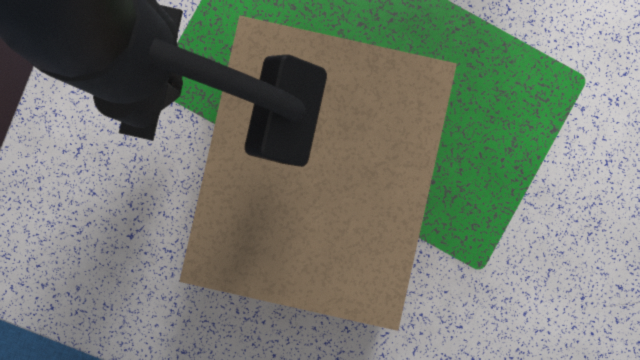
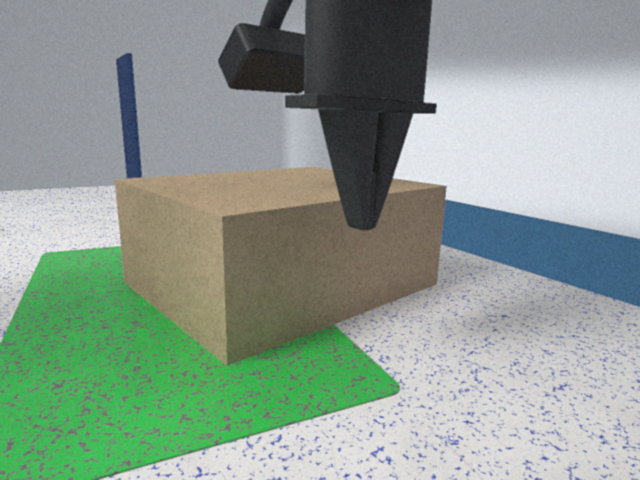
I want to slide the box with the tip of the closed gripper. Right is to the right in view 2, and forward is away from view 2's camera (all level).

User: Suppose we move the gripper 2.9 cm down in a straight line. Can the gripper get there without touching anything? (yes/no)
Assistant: yes
